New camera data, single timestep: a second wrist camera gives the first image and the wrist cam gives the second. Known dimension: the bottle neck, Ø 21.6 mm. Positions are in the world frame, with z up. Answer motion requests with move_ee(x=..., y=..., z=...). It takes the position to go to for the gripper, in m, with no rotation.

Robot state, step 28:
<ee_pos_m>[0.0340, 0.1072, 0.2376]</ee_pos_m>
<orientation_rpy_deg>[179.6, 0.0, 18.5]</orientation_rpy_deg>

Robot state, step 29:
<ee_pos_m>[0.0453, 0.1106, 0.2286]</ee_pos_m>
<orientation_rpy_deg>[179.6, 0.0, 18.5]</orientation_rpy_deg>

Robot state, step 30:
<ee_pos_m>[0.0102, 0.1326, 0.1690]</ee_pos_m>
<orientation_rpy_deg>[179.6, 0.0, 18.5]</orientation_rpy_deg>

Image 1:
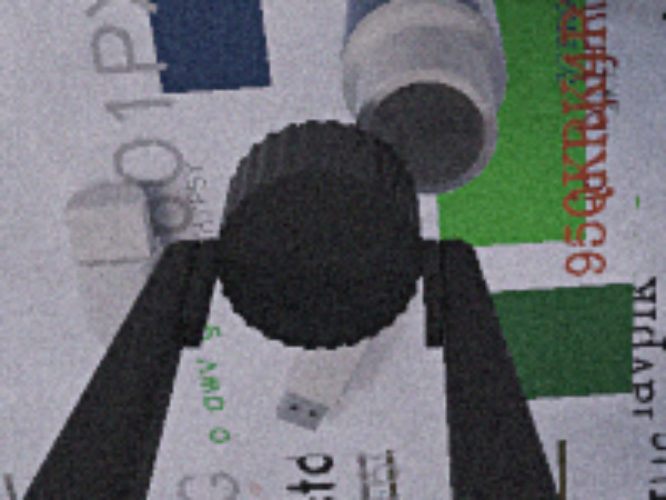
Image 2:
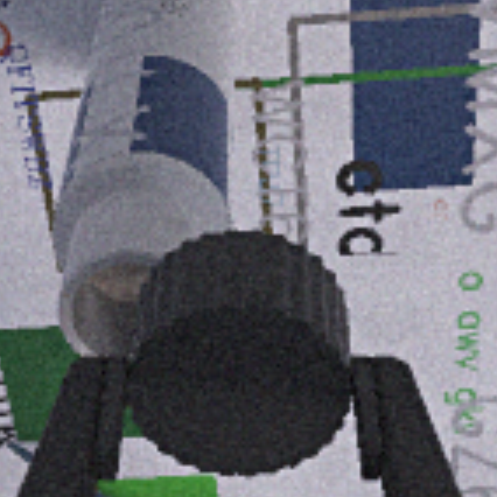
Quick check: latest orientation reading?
[179.6, 0.0, 18.5]

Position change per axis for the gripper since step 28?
[-0.0238, 0.0254, -0.0686]
